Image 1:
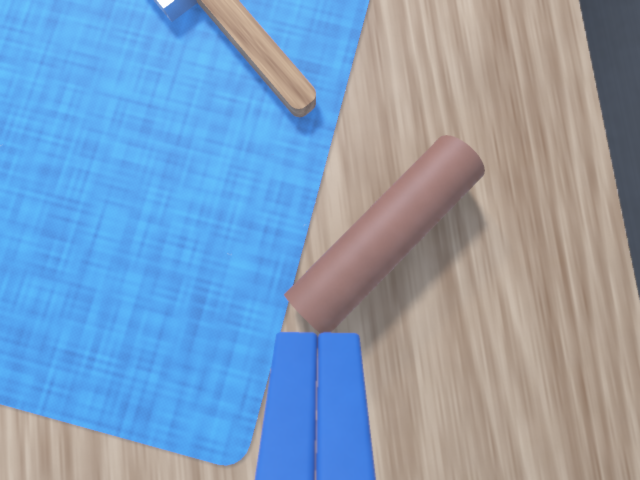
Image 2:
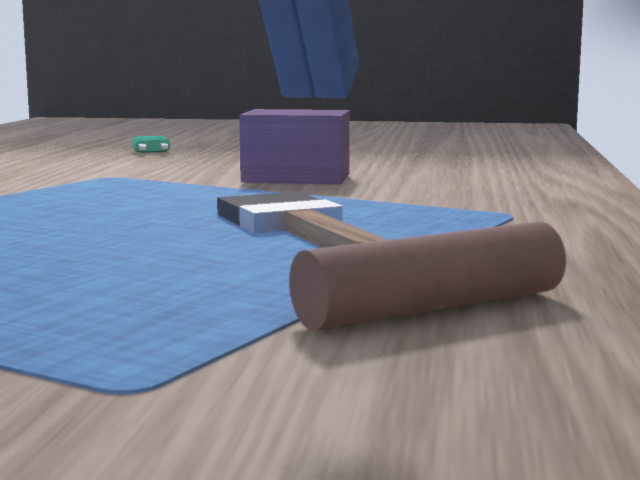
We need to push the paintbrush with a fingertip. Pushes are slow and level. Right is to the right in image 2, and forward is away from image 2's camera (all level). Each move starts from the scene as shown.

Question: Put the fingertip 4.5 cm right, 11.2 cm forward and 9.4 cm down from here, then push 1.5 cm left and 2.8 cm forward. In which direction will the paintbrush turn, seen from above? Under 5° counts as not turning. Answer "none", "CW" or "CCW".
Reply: none

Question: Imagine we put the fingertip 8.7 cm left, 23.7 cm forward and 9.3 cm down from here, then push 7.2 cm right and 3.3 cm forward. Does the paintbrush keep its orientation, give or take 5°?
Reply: No

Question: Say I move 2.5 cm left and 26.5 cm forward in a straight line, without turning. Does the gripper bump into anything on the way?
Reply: No.

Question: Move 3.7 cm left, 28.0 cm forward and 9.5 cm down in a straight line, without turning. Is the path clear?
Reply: No

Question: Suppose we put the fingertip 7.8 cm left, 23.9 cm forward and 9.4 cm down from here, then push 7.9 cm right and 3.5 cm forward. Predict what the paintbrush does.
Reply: It slides, and turns clockwise by about 40° (seen from above).

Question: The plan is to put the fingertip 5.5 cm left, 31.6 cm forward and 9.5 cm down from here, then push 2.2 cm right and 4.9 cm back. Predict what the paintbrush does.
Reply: It slides along with almost no turn.

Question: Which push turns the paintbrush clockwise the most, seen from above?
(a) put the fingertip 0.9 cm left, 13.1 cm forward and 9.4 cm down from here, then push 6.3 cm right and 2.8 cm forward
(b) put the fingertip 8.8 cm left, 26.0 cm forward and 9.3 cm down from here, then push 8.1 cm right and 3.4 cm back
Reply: (b)
